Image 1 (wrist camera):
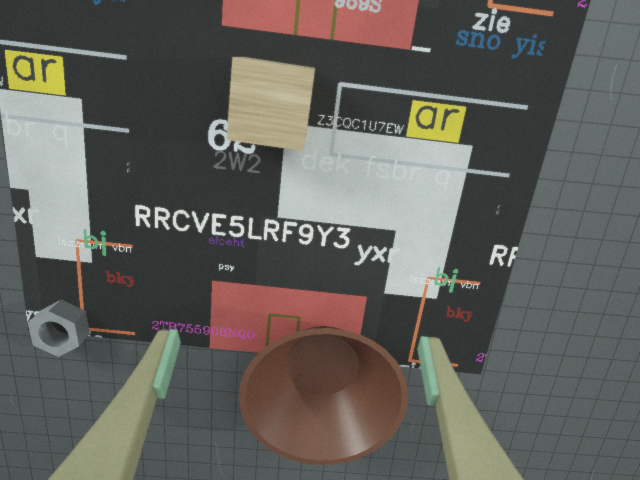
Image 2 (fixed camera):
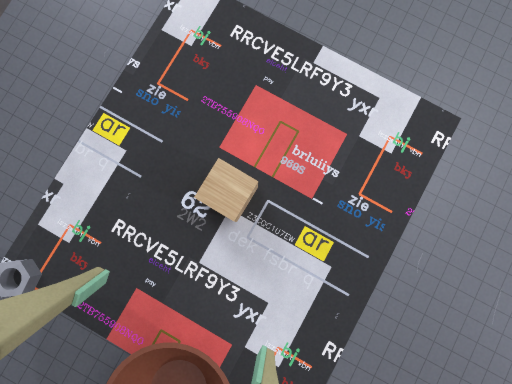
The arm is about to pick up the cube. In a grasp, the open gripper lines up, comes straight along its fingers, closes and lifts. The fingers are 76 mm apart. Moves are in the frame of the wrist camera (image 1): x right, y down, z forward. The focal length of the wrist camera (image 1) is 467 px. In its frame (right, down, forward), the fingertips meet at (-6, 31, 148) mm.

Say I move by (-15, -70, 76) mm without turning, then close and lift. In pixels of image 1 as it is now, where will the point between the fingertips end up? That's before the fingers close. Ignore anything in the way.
(275, 158)

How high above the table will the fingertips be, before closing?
13 mm

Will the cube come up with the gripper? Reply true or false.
false
